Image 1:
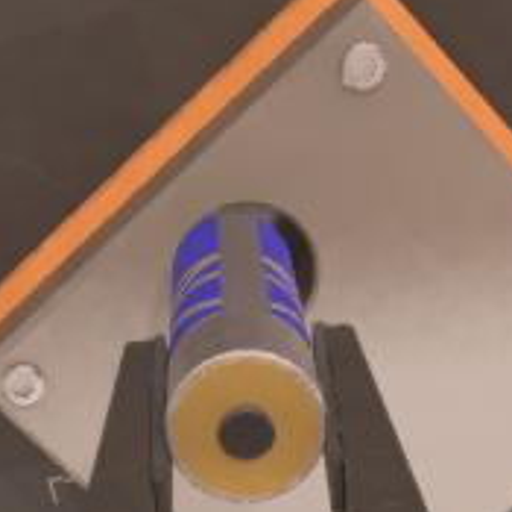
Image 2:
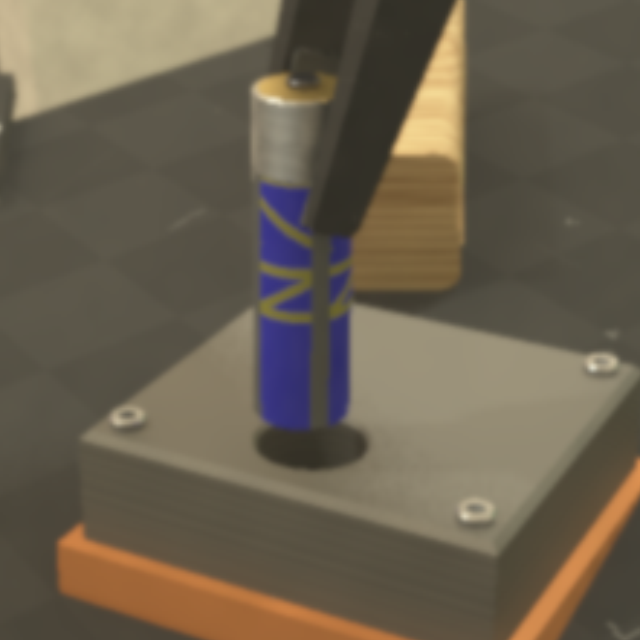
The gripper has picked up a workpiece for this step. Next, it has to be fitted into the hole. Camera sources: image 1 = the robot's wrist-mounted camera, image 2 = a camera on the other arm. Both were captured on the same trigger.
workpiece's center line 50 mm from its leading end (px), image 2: [303, 86]
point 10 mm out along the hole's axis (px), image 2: [312, 381]
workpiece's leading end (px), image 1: [231, 270]
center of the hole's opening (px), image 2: [312, 440]

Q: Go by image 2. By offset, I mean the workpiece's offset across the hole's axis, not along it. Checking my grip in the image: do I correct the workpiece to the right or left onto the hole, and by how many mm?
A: Right, 2 mm

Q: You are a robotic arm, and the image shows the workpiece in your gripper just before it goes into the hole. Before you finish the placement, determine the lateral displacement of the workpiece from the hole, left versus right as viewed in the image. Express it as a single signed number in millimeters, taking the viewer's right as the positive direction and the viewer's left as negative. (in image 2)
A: -2 mm
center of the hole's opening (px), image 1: [247, 274]
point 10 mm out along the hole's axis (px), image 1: [249, 297]
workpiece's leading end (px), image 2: [301, 409]
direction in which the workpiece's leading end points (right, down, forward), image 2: [0.01, 0.94, 0.35]
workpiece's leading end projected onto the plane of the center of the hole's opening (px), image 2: [301, 448]
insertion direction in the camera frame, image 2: [0.01, 0.93, 0.36]

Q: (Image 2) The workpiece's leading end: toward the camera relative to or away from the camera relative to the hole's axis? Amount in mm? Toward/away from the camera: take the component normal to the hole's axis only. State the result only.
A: toward, 3 mm

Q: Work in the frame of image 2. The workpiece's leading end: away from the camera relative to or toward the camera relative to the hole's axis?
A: toward
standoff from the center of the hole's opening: 7 mm
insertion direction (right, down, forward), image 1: [-0.01, -0.36, 0.93]

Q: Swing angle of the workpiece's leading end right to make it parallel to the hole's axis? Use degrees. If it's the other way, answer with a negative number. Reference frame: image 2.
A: 0
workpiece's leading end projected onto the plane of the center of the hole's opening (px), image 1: [231, 255]
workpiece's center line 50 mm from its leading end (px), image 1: [246, 429]
